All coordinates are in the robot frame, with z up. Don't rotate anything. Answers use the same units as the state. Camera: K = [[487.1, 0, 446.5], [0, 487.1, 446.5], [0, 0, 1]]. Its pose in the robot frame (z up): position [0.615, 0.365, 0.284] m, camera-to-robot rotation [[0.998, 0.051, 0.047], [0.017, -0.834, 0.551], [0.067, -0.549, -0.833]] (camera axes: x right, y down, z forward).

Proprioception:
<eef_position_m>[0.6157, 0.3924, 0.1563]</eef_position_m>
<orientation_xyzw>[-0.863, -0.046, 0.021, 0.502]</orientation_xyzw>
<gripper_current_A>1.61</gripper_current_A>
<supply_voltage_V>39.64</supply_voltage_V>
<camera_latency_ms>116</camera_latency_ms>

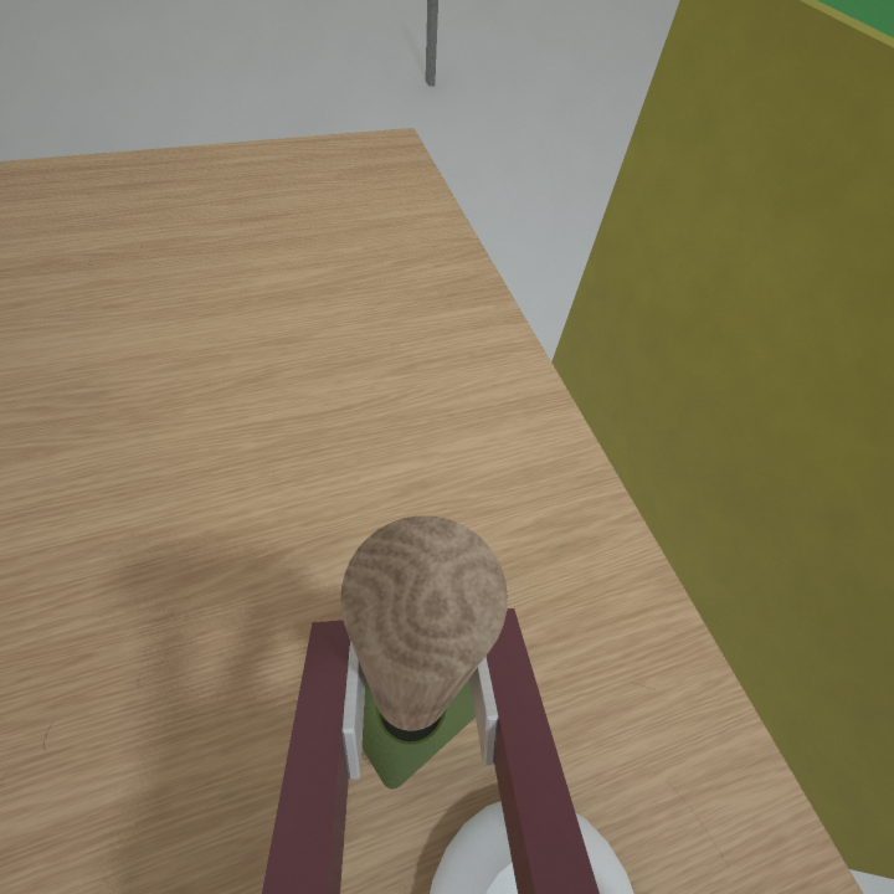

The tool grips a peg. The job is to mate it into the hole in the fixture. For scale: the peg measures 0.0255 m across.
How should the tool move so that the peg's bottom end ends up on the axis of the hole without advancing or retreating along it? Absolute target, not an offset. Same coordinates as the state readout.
[0.6157, 0.3929, 0.1563]
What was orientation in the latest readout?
[-0.863, -0.046, 0.021, 0.502]
